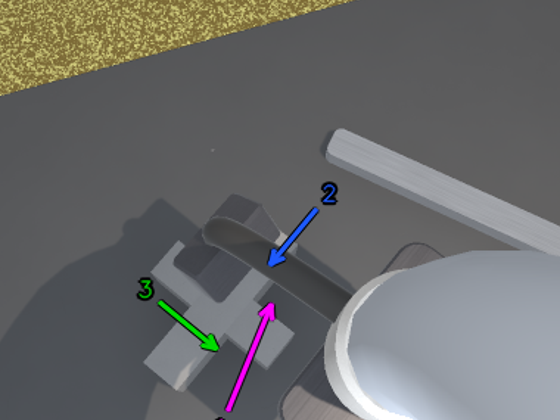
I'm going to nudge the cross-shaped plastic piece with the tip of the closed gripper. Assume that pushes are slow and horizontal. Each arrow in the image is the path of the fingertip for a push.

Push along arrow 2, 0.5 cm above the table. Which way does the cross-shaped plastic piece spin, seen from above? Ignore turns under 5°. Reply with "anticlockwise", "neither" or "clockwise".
neither
